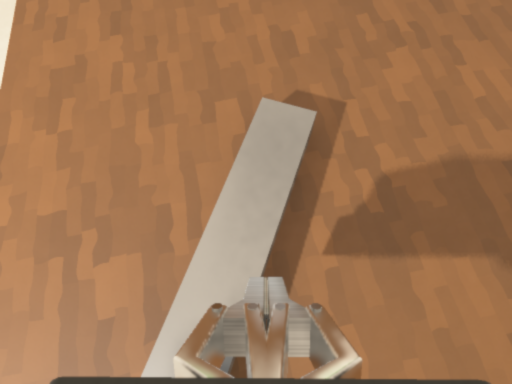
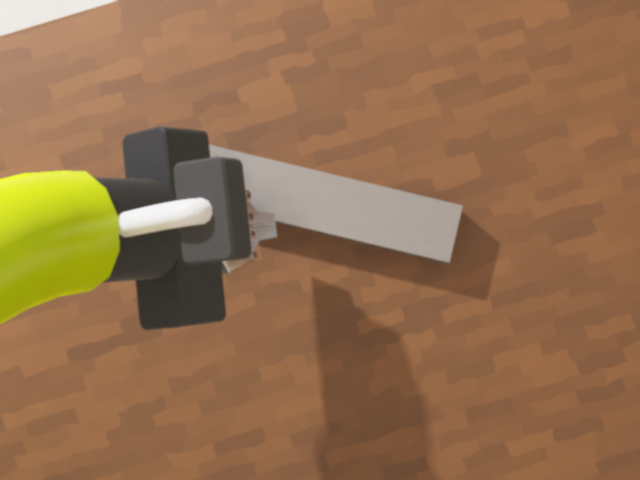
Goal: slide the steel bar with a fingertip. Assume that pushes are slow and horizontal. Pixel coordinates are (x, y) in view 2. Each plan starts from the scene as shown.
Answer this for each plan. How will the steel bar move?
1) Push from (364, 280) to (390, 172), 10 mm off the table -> It slides, and turns counterclockwise by about 40° (seen from above).
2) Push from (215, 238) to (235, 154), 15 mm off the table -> It slides, and turns clockwise by about 25° (seen from above).
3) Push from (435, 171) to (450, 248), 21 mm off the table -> It slides, and turns clockwise by about 20° (seen from above).
